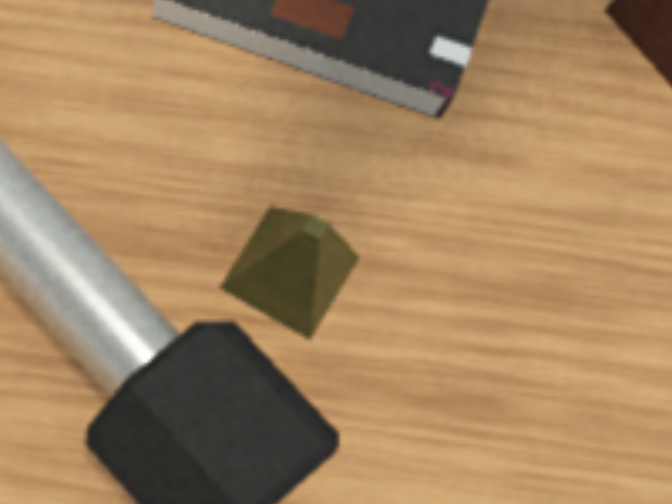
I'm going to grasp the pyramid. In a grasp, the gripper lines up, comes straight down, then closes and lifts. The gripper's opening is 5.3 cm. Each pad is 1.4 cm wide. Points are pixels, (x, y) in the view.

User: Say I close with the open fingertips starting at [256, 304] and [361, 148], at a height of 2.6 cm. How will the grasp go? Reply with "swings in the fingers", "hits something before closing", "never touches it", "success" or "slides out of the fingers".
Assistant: success
